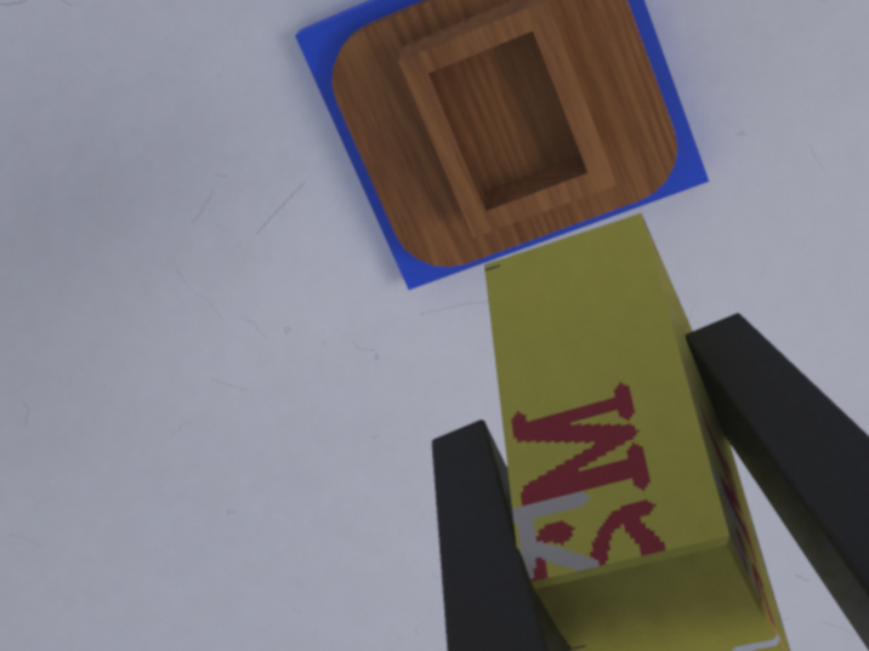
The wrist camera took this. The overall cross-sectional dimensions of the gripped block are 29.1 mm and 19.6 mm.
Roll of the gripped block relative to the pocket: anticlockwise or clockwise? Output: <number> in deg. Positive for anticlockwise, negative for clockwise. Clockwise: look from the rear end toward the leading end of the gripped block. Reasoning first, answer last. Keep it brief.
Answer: Across its leading end, its midline runs from [529, 332] to [670, 289]
Matched to the pocket, that would run from [528, 331] to [671, 290]
So it's rolled about 2° anticlockwise
Final answer: 2

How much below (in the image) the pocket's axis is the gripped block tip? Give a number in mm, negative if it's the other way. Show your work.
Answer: Leading end at [598, 311], pocket at [508, 123]
Gap along the axis ≈ 95.4 mm
Pushed straight in, it lands at [544, 123]
Its miss has a component of 1.2 px toward the top of the picture
Scale that way ≈ 4.73 px/mm
Offset = 1.2 / 4.73 = 0.3 mm
Final answer: -0.3

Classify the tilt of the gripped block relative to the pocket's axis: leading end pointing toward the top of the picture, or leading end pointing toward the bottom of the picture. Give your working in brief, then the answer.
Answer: Leading end at [598, 311]
30 mm back along its center line: [641, 515]
If it were straight, that would be at [632, 429]
The difference has a component of 99.0 px toward the bottom of the picture
At about 8.33 px/mm, that's 99.0 / 8.33 = 11.9 mm
Its rear end leans asin(11.9 / 30) = 23° that way, so its leading end points toward the top of the picture
Final answer: Up

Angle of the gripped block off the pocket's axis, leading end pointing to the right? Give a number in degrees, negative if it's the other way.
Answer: -5

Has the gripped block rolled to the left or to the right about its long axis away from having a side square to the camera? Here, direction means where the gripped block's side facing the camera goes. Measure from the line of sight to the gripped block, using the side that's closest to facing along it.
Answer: Left

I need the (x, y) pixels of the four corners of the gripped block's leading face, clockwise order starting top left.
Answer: [489, 263], [637, 214], [699, 355], [564, 394]

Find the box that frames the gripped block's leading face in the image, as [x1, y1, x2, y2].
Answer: [489, 214, 699, 394]

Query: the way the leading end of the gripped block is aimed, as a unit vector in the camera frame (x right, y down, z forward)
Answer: [0.02, -0.67, 0.74]

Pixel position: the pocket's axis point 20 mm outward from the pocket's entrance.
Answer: [513, 150]
